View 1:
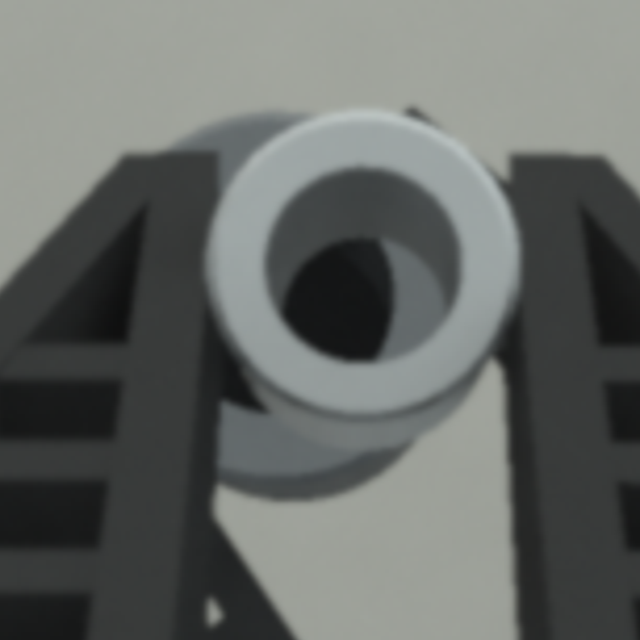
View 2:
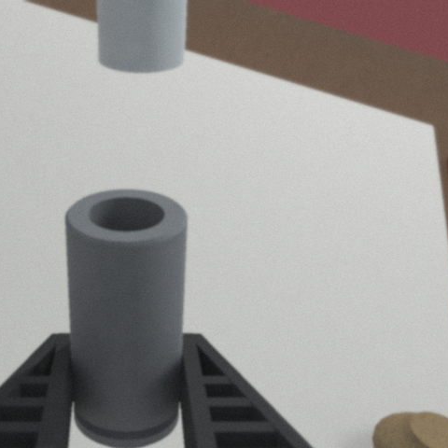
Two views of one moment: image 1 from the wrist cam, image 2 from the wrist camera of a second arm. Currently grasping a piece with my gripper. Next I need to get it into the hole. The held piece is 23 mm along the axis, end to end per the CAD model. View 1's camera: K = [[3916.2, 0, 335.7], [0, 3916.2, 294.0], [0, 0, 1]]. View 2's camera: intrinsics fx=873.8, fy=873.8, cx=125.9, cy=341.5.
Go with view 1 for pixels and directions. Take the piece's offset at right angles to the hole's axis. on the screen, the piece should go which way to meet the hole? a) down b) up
b
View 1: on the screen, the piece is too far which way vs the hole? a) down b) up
a
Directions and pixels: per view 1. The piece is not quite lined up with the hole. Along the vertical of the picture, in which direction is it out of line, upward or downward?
Downward
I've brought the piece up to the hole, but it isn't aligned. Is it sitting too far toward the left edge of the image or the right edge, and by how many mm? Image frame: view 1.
The right edge, 3.5 mm
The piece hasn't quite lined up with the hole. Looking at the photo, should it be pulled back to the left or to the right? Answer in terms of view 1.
It should be pulled back to the left.
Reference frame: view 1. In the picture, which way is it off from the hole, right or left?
right
